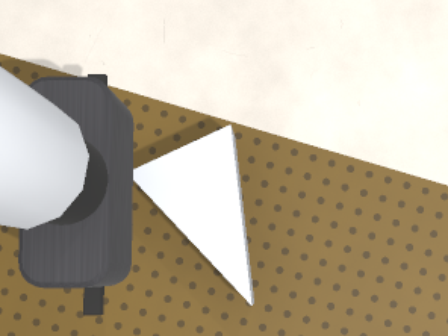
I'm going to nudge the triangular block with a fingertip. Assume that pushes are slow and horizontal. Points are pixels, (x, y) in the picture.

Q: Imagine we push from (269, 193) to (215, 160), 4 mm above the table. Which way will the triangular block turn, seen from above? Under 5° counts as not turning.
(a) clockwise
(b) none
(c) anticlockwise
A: c
